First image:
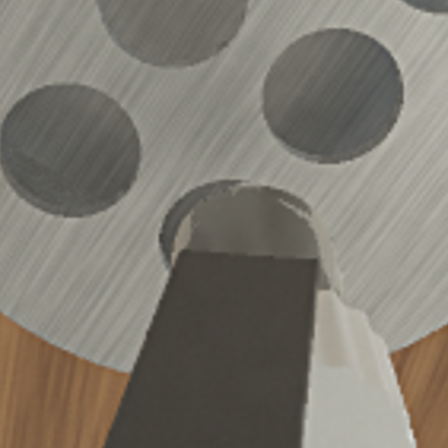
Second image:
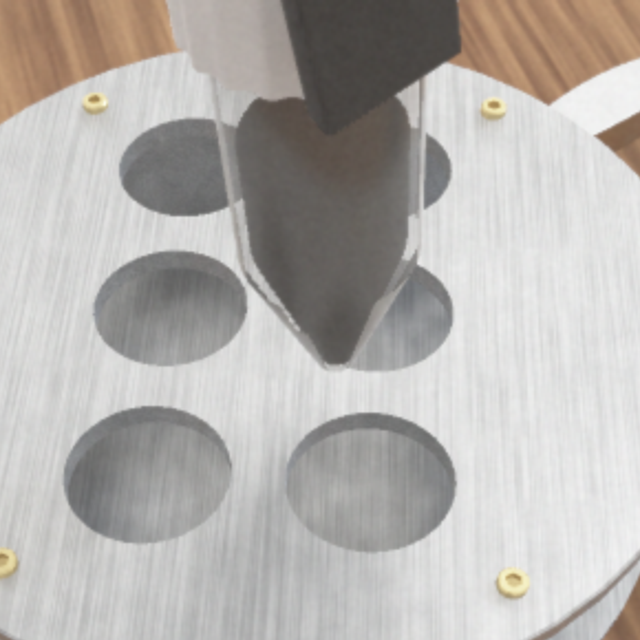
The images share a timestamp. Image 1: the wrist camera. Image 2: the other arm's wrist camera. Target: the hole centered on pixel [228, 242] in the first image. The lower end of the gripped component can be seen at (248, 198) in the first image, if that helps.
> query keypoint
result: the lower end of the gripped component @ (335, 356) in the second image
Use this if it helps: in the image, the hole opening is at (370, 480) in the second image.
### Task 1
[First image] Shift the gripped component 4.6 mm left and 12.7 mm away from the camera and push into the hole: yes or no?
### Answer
No. Tilt the gripped component's back end 4 degrees right, pivoting on its leading end. Then make that move, and slide it straight in.
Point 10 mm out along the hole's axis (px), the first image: (233, 271)
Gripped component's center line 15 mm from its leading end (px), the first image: (251, 242)
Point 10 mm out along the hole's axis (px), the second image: (374, 433)
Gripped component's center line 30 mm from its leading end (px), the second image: (324, 170)
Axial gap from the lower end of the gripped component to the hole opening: 10.7 mm
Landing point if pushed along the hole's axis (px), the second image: (334, 408)
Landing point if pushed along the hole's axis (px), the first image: (241, 170)
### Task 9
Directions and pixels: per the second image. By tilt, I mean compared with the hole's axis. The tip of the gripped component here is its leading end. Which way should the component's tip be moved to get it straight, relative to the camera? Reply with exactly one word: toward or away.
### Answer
toward
